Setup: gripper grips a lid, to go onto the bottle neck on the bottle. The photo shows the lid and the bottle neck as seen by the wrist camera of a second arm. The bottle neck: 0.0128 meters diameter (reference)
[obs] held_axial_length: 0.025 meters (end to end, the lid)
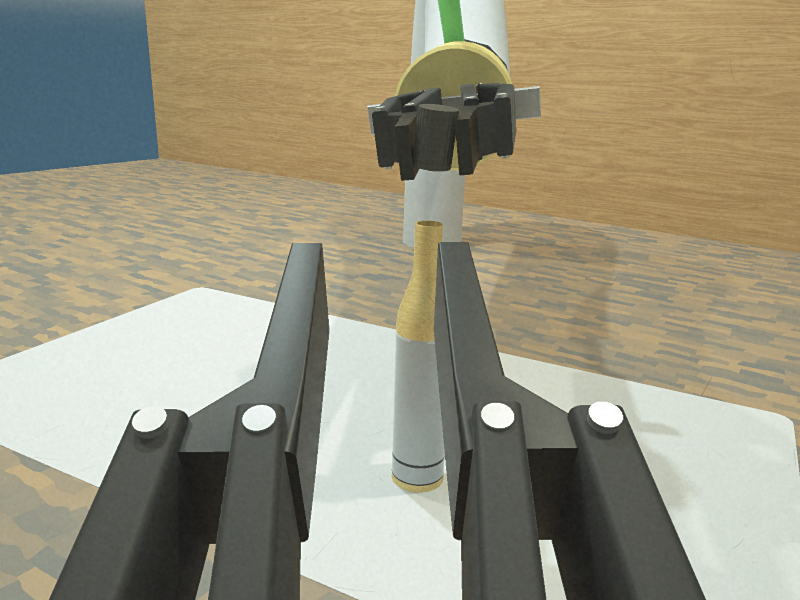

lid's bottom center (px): (431, 166)
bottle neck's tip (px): (428, 223)
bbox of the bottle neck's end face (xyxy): [415, 220, 442, 226]
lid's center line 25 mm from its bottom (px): (438, 108)
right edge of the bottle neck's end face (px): (442, 223)
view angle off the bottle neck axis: 78°
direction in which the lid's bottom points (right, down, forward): [-0.10, 0.90, 0.43]
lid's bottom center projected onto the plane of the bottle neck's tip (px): (428, 223)
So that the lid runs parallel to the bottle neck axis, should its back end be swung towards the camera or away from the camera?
away
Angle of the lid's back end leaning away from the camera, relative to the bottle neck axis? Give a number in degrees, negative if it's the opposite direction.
-6
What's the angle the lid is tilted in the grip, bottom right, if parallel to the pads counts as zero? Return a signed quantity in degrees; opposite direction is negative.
-13
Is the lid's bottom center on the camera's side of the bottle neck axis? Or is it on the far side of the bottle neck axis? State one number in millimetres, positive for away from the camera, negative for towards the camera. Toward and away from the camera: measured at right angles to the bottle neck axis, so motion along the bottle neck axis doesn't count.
-0.3
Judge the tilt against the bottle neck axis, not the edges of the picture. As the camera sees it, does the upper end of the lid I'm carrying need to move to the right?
No
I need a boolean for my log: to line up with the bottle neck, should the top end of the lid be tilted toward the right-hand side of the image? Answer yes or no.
no
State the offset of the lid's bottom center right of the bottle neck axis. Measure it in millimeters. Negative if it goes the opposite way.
0.0
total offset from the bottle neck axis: 0.3 mm
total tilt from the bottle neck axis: 7°
